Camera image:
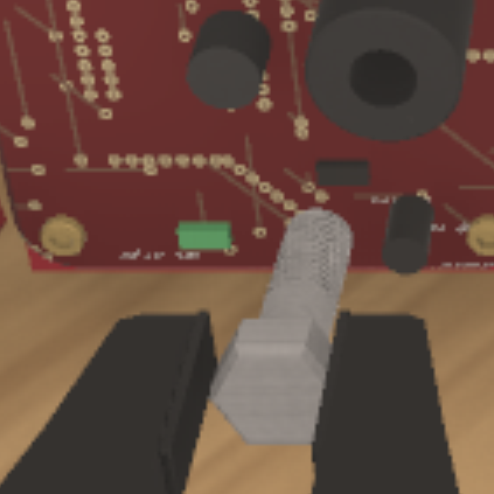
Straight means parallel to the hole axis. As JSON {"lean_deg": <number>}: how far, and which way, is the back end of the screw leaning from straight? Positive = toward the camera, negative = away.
{"lean_deg": 6}
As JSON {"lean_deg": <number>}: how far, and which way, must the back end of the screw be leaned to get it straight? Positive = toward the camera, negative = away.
{"lean_deg": -6}
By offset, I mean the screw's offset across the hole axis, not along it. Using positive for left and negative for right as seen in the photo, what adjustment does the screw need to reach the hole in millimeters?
-3 mm
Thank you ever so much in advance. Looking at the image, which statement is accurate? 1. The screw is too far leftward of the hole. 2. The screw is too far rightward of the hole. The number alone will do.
1
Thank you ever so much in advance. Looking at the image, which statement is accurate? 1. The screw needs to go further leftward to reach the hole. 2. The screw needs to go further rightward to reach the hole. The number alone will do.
2
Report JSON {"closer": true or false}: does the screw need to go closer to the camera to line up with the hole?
{"closer": true}
